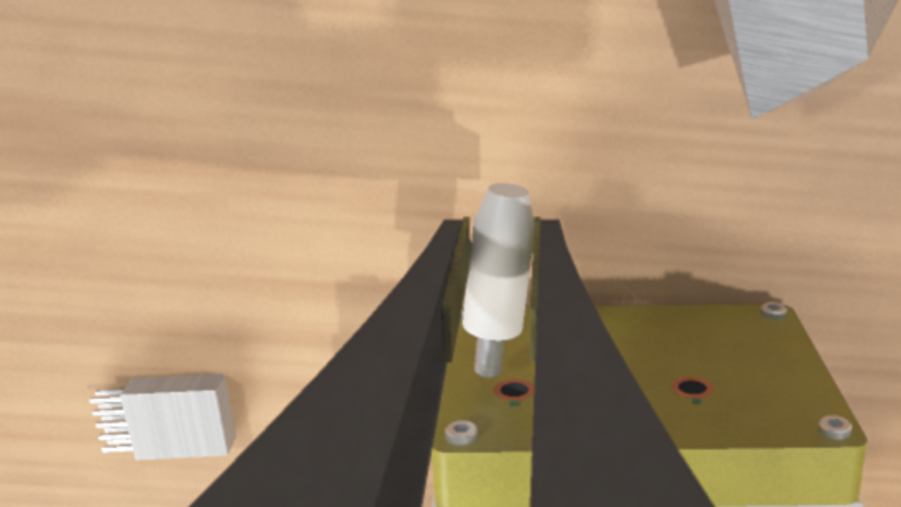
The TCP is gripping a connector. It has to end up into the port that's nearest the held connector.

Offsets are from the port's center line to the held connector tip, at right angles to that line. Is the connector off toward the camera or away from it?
away

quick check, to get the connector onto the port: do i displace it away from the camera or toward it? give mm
toward the camera, 1.8 mm
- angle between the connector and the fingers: 89°
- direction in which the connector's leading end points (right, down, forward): [-0.13, 0.91, 0.39]
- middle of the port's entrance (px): [514, 389]
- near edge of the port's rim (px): [514, 397]
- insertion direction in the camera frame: [0.00, 0.92, 0.38]
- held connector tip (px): [487, 372]
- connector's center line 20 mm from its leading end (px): [497, 285]
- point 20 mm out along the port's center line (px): [512, 301]

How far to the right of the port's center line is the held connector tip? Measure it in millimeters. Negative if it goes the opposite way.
-5.5

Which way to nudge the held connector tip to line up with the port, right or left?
right
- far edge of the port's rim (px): [514, 382]
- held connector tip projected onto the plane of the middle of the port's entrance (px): [487, 386]

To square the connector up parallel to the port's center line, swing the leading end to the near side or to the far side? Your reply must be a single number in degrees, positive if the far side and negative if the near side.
-1
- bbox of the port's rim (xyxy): [499, 382, 528, 397]
